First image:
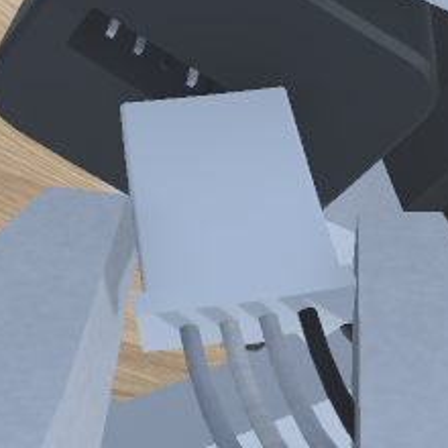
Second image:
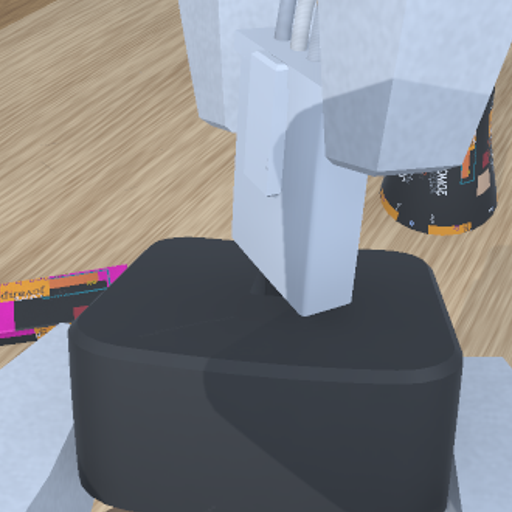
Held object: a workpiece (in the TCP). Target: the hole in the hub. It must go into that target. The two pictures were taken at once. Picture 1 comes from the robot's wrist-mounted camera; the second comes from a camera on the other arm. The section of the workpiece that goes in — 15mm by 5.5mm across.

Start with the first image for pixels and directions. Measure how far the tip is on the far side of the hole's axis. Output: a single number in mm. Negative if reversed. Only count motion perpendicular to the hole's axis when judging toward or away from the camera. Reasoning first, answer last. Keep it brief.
The first image: tip at (203, 113), hole at (148, 69)
The second image: tip at (287, 270), hole at (285, 272)
Let g be the gap along the axis, d the offset away from the first image's camera, and s the offset to the right in the first image
s ≈ 5.9 mm
In the first image it looks 2.5 mm out along the axis: 0.64 g + 0.76 d - 0.04 s = 2.5
In the second image it looks 0.3 mm out along the axis: 0.95 g - 0.09 d - 0.3 s = 0.3
Solving: g = 2.3 mm, d = 1.6 mm
Final answer: 1.6

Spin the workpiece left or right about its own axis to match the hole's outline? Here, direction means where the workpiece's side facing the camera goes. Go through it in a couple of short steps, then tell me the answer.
Across its tip, its midline runs from (122, 121) to (284, 104)
Matched to the hole, that would run from (133, 87) to (269, 135)
So it's rolled about 35° left
Final answer: Right

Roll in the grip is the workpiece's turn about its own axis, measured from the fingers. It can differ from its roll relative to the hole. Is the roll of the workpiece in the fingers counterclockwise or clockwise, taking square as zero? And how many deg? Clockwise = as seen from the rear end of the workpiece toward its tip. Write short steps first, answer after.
Across its tip, its midline runs from (122, 121) to (284, 104)
Square in the fingers, that would run from (122, 122) to (284, 103)
So it's rolled about 1° clockwise
Final answer: 1° clockwise

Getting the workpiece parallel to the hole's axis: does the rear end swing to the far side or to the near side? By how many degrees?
3° to the near side

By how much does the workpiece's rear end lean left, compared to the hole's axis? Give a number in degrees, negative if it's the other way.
-17

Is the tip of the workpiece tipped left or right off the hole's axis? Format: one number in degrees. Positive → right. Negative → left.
-17
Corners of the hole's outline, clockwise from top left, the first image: (93, 5), (233, 92), (200, 126), (64, 43)
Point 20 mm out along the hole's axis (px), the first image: (101, 224)
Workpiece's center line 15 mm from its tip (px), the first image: (231, 244)
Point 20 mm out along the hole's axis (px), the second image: (293, 88)
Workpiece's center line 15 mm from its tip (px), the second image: (299, 133)
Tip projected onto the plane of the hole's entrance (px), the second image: (286, 291)
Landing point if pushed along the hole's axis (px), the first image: (207, 97)
